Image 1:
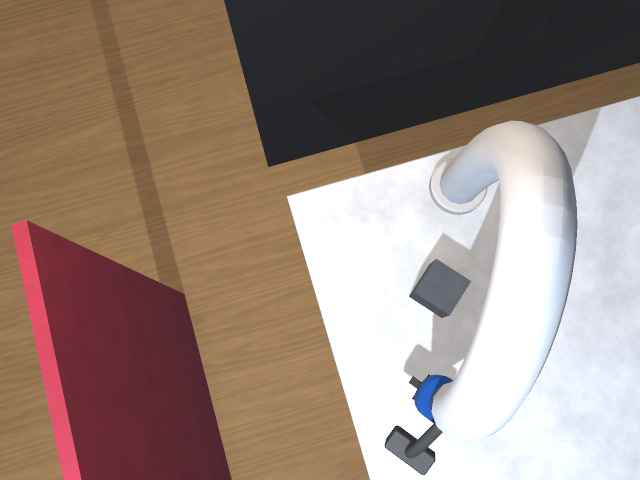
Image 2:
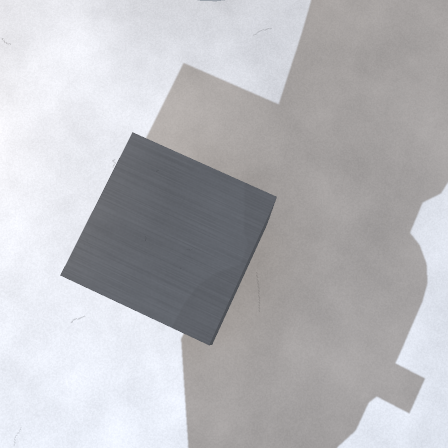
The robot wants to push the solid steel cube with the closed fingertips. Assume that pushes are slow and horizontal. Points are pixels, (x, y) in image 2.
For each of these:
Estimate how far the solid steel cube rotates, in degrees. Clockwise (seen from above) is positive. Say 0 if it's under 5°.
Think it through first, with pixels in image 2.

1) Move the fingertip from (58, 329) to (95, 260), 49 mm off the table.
Center of mass: (175, 247)
Looking along the push, its line passes 23 mm left of the center of mass.
Pushing on the left turns it clockwise.
Answer: 15
